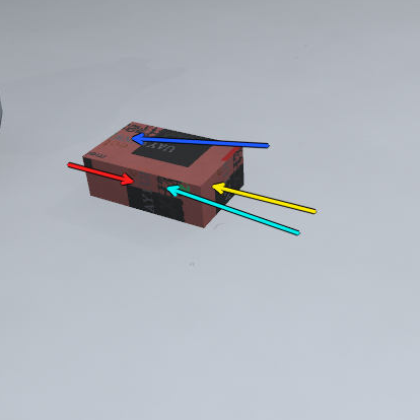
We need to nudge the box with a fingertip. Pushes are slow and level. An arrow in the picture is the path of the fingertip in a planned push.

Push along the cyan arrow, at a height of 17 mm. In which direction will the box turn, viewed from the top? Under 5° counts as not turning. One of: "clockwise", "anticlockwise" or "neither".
clockwise
